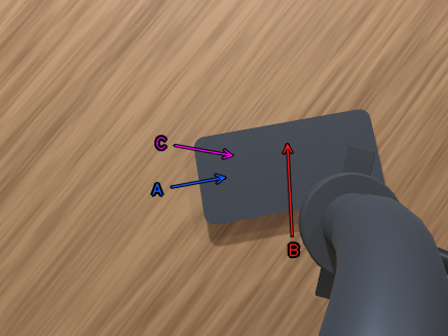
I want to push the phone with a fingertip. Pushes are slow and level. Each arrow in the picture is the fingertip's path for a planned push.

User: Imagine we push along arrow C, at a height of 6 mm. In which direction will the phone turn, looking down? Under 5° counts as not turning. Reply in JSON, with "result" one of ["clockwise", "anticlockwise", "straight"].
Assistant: {"result": "straight"}
